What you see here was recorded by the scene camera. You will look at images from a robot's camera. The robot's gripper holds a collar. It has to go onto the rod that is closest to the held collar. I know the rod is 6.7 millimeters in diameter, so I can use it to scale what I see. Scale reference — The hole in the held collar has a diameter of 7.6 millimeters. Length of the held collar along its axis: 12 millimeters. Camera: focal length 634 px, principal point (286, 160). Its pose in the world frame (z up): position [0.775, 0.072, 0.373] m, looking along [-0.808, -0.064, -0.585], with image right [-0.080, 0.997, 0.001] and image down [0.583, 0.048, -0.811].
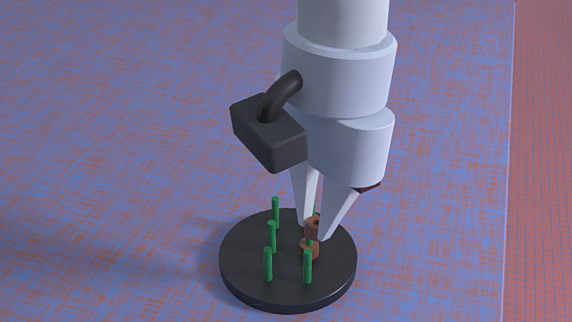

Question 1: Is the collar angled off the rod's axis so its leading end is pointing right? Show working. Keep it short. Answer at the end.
Leading end at (314, 234)
10 mm back along its center line: (316, 224)
If it were straight, that would be at (314, 225)
The difference has a component of 1.8 px right
At about 1.29 px/mm, that's 1.8 / 1.29 = 1.4 mm
Its upper end leans asin(1.4 / 10) = 8° that way, so its leading end points left
Answer: No
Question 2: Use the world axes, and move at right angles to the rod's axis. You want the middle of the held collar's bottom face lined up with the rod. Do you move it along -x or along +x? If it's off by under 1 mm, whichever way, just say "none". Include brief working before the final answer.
Move right ≈ -4.7 mm, along [-0.03, 1.00, 0.00]
Move farther from the camera ≈ 5.4 mm, along [-1.00, -0.03, 0.00]
x: -4.7 × -0.03 + 5.4 × -1.0 = -5.3 mm
Answer: -x
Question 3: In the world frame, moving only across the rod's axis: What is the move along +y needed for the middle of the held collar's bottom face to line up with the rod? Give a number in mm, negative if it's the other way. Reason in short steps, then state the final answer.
Move right ≈ -4.7 mm, along [-0.03, 1.00, 0.00]
Move farther from the camera ≈ 5.4 mm, along [-1.00, -0.03, 0.00]
y: -4.7 × 1.0 + 5.4 × -0.03 = -4.9 mm
Answer: -4.9
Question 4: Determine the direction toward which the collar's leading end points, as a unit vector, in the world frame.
[0.11, -0.13, -0.98]
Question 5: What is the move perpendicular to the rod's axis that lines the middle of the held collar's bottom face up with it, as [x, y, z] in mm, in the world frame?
[-5.2, -4.8, 0.0]
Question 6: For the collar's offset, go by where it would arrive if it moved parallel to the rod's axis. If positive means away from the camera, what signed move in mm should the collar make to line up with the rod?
+5.4 mm
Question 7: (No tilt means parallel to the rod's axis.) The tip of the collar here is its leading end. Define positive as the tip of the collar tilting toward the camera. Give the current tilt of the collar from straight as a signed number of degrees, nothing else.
6
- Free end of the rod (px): (307, 251)
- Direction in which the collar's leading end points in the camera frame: [-0.14, 0.86, 0.49]
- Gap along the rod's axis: 23.4 mm
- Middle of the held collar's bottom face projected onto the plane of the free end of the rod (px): (313, 256)
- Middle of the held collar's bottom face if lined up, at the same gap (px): (308, 229)
